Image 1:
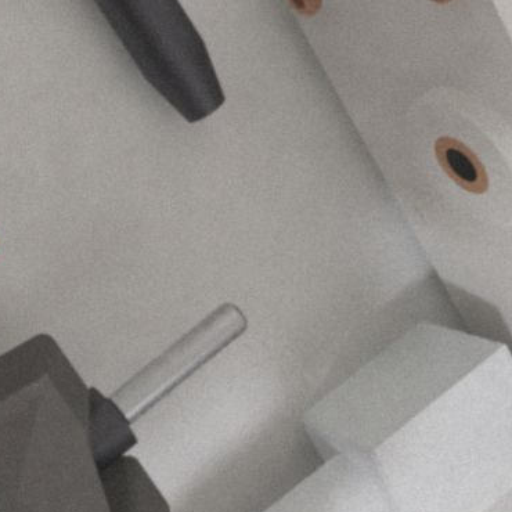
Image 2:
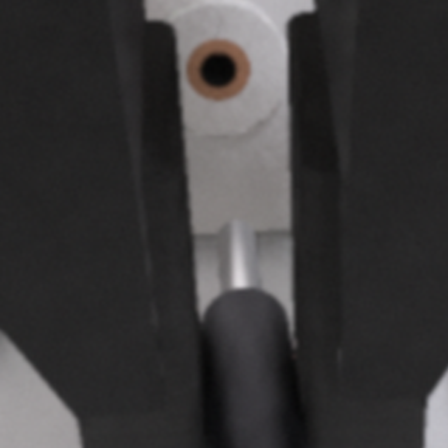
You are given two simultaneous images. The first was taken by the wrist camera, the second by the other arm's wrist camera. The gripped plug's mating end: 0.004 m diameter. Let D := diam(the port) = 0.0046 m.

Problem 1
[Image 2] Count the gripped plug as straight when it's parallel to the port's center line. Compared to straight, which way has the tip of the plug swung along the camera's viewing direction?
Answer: Toward the camera
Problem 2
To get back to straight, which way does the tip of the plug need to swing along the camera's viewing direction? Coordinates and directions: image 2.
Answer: Away from the camera
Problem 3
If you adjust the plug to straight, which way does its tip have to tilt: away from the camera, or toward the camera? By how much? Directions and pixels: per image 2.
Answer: Away from the camera, 2 degrees
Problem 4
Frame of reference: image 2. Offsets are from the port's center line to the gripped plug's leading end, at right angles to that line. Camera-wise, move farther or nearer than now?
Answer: Nearer
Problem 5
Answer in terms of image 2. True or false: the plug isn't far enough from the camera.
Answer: False
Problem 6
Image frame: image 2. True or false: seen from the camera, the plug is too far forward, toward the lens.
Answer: False
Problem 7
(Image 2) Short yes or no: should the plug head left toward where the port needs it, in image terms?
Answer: Yes
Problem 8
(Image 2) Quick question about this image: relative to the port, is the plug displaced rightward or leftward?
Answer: It's displaced rightward.
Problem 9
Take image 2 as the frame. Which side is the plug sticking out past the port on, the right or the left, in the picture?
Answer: right
